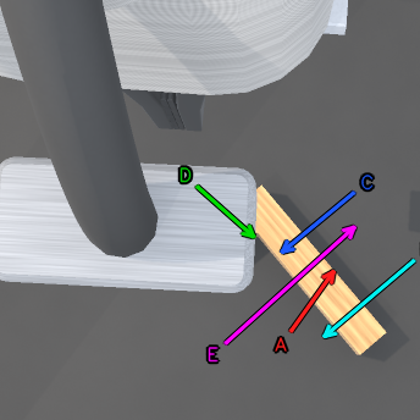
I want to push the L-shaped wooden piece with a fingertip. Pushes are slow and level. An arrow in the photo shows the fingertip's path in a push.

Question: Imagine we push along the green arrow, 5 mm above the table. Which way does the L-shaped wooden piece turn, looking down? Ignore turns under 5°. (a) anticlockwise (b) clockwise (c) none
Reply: c
